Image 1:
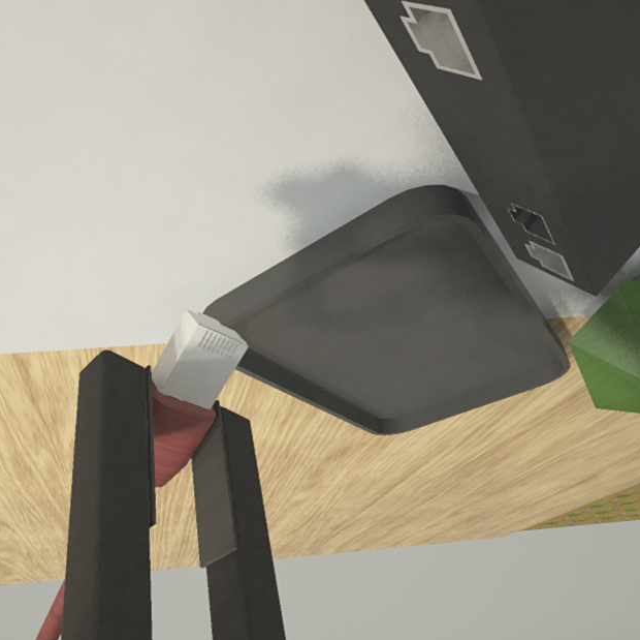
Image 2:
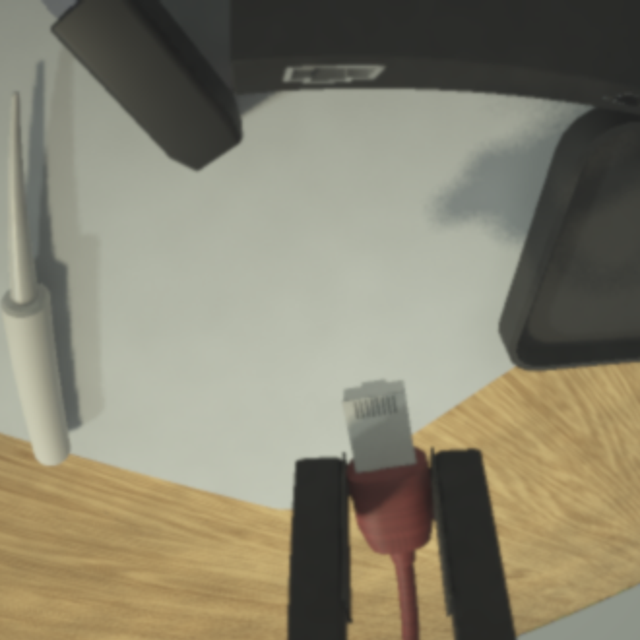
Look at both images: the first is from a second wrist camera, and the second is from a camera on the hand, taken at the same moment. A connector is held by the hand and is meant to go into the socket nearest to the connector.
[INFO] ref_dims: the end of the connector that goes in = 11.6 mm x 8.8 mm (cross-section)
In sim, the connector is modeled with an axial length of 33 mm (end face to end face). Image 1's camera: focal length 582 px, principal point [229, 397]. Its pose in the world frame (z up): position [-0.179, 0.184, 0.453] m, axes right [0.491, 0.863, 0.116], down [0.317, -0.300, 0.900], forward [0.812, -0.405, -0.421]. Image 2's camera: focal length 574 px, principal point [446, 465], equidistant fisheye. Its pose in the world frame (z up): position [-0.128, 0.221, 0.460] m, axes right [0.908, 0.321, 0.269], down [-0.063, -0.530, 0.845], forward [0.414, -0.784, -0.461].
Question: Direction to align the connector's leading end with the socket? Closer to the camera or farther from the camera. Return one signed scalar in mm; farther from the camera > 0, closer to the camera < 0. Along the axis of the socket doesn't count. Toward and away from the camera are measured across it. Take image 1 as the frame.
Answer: -12
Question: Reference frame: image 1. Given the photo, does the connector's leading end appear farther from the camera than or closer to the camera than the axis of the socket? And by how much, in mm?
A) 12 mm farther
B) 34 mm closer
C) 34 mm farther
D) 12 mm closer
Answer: A
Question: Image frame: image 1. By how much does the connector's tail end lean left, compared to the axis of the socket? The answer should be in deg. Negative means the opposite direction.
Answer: -5.0
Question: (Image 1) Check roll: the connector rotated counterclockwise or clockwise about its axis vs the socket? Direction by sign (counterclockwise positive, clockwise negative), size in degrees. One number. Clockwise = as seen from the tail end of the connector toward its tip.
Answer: +12.0
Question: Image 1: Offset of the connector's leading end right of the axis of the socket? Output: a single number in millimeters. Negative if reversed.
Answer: -3
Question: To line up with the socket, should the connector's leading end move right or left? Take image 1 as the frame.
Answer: Right
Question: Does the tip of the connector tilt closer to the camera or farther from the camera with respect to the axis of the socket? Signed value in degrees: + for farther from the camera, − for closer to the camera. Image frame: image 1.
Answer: -3.7
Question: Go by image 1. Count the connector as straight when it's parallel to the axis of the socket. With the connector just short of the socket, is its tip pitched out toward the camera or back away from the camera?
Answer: Out toward the camera
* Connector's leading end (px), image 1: [218, 327]
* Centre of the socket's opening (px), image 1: [443, 41]
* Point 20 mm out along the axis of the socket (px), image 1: [357, 160]
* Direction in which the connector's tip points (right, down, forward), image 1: [0.50, -0.82, -0.28]
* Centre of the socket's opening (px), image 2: [332, 72]
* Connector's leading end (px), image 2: [373, 389]
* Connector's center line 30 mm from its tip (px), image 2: [397, 524]
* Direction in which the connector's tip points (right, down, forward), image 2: [-0.11, -0.88, -0.46]
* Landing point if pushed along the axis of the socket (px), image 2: [363, 85]
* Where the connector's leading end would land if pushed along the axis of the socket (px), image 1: [409, 59]
